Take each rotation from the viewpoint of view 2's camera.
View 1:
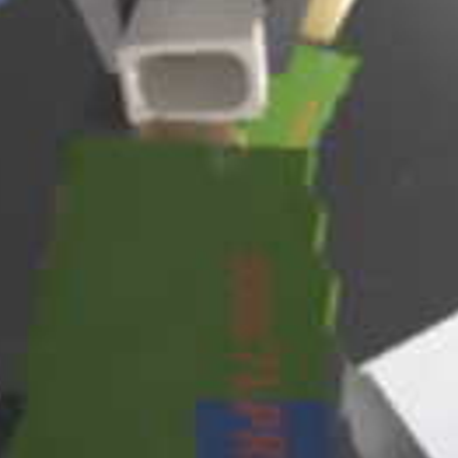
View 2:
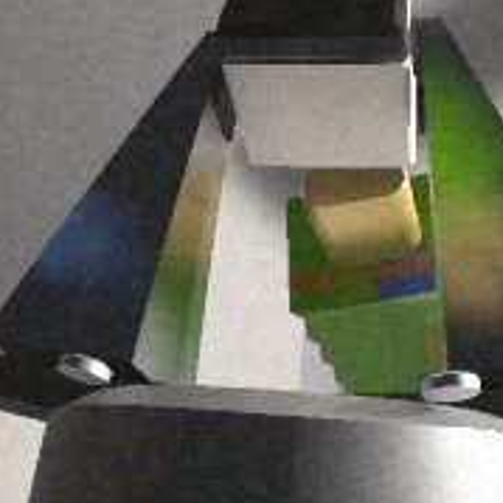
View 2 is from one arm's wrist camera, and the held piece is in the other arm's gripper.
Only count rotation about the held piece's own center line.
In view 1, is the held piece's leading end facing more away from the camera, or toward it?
away

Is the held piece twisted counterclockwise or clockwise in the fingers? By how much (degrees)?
counterclockwise, 9°
